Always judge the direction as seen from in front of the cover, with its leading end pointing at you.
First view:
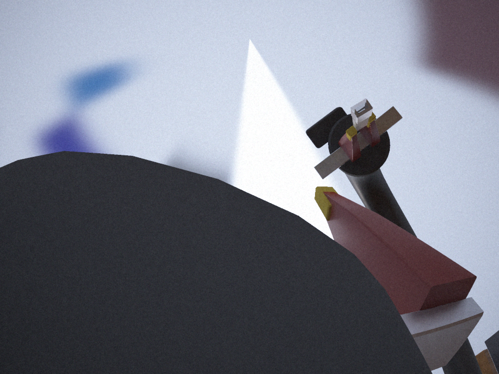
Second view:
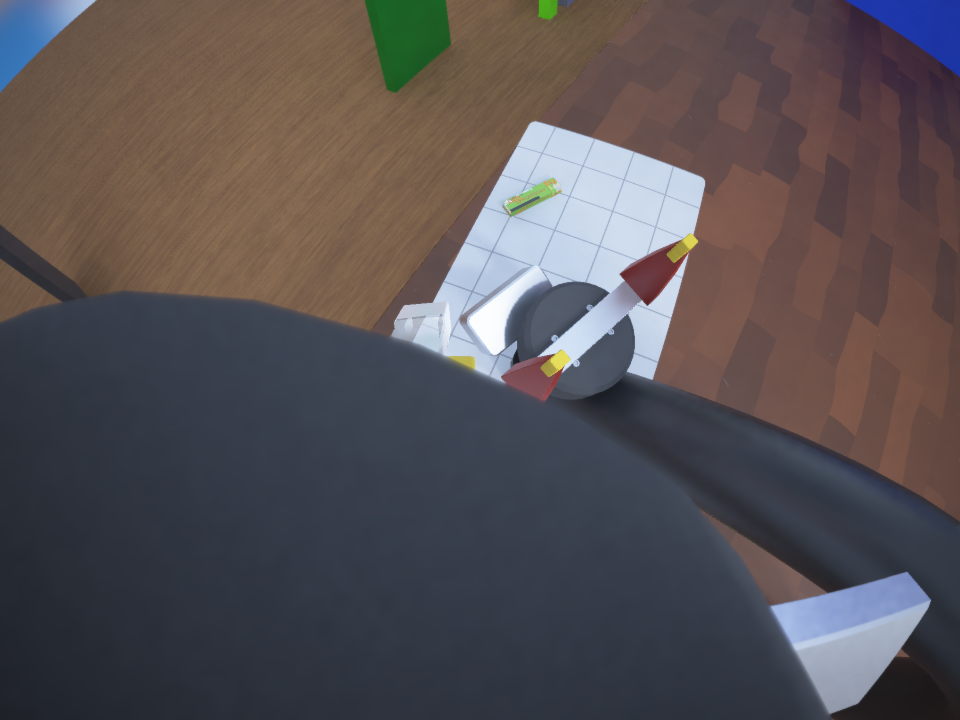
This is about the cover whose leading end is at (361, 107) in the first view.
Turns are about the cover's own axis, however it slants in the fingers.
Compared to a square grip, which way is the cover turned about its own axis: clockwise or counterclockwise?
Clockwise
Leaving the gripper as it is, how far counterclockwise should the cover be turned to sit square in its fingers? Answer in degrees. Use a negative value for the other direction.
6
